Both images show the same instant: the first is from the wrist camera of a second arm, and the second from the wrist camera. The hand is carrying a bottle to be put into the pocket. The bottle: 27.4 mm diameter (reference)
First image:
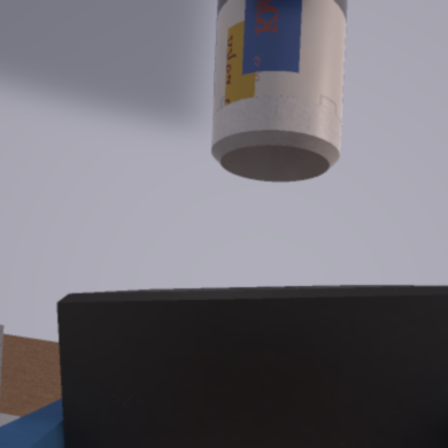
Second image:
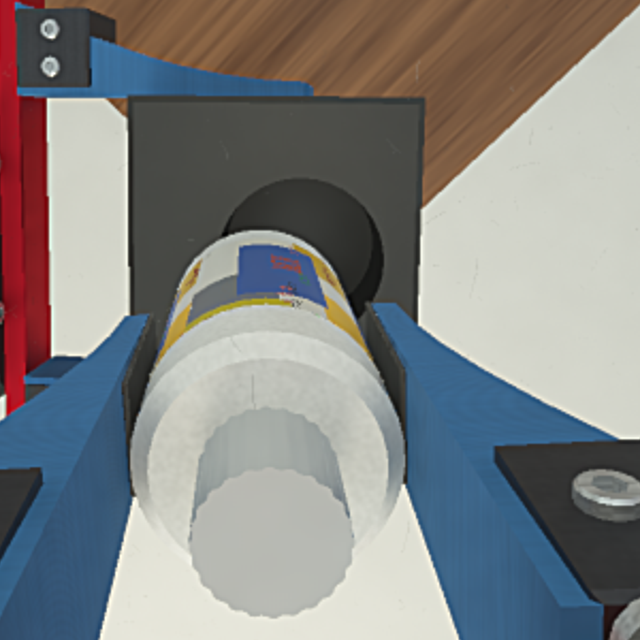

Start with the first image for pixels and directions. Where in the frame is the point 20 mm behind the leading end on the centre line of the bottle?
[279, 72]
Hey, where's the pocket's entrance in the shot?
[259, 287]
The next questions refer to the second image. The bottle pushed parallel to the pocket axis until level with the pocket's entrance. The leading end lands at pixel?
[265, 279]
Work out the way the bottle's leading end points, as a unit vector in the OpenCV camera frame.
[0.00, -0.18, 0.98]
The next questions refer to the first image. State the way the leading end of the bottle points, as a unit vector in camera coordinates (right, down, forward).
[-0.05, 1.00, 0.01]
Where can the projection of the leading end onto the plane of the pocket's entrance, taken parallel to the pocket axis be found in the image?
[276, 287]
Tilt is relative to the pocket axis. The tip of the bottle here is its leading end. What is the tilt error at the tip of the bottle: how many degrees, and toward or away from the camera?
3.5° toward the camera
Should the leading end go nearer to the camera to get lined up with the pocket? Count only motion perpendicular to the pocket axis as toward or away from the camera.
No
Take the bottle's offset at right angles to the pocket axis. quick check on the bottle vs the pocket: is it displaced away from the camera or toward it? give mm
toward the camera, 6.6 mm
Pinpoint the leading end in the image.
[274, 165]
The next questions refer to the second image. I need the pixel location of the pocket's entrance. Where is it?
[300, 260]
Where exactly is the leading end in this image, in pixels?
[259, 309]
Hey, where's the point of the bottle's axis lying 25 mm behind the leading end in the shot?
[262, 364]
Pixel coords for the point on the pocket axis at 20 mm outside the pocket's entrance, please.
[300, 280]
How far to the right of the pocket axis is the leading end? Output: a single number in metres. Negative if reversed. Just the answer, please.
-0.0067
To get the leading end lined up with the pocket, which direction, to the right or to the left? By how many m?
0.0067 m right
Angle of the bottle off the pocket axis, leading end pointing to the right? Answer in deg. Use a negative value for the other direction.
-3.4
